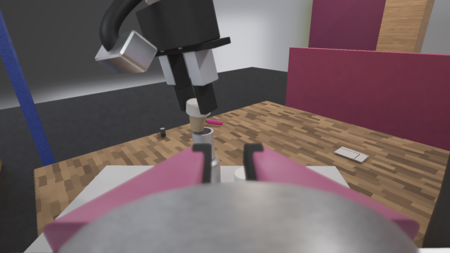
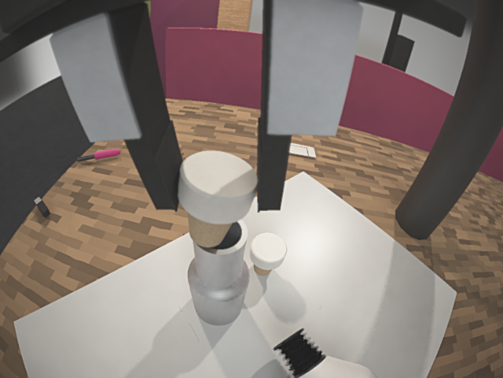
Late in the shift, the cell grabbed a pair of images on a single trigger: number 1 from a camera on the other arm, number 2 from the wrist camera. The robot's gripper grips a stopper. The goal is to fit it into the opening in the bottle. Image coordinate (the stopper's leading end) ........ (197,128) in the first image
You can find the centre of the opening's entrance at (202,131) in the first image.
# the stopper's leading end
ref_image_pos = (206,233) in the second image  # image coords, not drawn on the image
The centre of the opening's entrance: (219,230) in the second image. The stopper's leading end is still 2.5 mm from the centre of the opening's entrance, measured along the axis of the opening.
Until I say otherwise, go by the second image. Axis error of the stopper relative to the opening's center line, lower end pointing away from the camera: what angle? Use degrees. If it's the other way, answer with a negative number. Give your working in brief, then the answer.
If it were straight, the stopper would be seen about 37° from end-on
It's seen about 40° from end-on
Its top leans 40 - 37 = 3° further from the camera, so its lower end points nearer to the camera
So: -3

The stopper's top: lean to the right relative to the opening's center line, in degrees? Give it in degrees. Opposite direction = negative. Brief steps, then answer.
Lower end at (206,233)
30 mm back along its center line: (218,181)
If it were straight, that would be at (205,182)
The difference has a component of 13.0 px to the right
At about 2.72 px/mm, that's 13.0 / 2.72 = 4.8 mm
Its top leans asin(4.8 / 30) = 9° that way, so its lower end points to the left
So: 9

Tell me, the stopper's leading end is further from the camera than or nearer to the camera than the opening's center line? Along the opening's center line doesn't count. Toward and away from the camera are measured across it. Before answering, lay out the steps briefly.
The second image: lower end at (206,233), opening at (219,230)
The first image: lower end at (197,128), opening at (202,131)
Let g be the gap along the axis, d the offset away from the second image's camera, and s the offset to the right in the second image
s ≈ -6.2 mm
In the second image it looks -1.2 mm out along the axis: 0.61 g + 0.79 d + 0.04 s = -1.2
In the first image it looks 3.2 mm out along the axis: 0.92 g + 0.28 d - 0.29 s = 3.2
Solving: g = 2.5 mm, d = -3.1 mm
So: Nearer
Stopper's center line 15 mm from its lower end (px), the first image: (197,117)
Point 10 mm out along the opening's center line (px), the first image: (202,123)
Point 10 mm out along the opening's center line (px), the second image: (220,217)
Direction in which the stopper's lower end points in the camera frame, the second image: [-0.27, 0.75, 0.60]
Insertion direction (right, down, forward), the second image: [-0.12, 0.74, 0.66]
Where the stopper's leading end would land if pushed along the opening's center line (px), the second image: (206,236)
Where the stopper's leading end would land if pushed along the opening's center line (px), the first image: (197,130)

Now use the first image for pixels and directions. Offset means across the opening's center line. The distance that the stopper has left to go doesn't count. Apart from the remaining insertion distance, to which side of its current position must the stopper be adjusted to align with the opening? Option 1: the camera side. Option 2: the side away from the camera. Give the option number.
1

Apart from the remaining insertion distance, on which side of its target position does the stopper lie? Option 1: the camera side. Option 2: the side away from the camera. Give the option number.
2

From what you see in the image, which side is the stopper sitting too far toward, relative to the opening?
The left

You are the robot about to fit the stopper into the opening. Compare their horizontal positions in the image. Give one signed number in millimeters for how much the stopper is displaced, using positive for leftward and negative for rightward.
+6.6 mm
